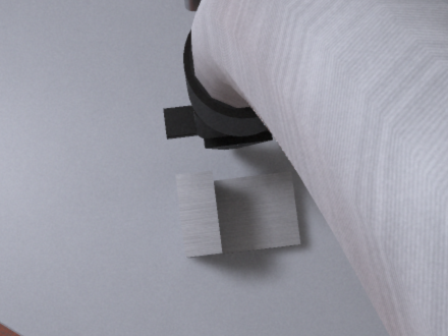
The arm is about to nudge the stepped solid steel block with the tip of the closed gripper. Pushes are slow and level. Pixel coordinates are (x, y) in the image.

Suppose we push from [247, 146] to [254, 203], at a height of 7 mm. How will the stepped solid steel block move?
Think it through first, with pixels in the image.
In the image, it goes mostly down.
The center of mass is at [220, 215].
The push's line passes right of the center of mass.
Pushing down, right of the center of mass, turns it clockwise.
Answer: It slides, and turns clockwise by about 20° (seen from above).
